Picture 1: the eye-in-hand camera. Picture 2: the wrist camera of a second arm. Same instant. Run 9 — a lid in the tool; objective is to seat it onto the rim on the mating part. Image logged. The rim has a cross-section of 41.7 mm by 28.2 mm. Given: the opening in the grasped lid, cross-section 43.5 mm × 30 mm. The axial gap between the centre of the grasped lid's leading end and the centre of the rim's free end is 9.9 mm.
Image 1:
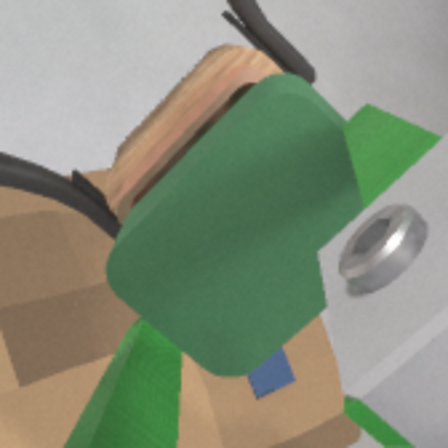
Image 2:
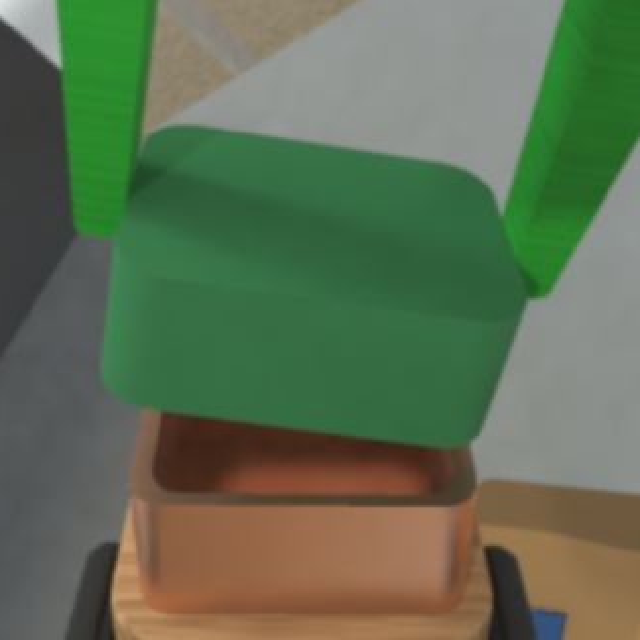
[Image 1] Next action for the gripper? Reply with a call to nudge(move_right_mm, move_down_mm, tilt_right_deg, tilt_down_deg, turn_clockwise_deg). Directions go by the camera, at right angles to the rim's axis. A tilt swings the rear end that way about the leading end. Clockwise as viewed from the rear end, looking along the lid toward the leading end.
nudge(-3.7, -2.3, 7, -7, 0)
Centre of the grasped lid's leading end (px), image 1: [256, 207]
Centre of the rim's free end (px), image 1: [231, 185]
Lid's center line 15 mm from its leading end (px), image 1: [256, 237]
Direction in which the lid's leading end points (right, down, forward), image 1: [0.00, -0.35, 0.94]
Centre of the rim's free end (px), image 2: [303, 414]
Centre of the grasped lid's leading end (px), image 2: [296, 332]
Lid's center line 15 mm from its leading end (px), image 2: [317, 238]
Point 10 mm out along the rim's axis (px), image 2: [303, 354]
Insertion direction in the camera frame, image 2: [-0.01, 0.90, 0.43]
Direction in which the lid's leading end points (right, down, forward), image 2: [-0.17, 0.89, 0.43]
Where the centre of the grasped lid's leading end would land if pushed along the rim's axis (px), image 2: [296, 390]
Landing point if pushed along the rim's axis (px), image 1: [250, 196]
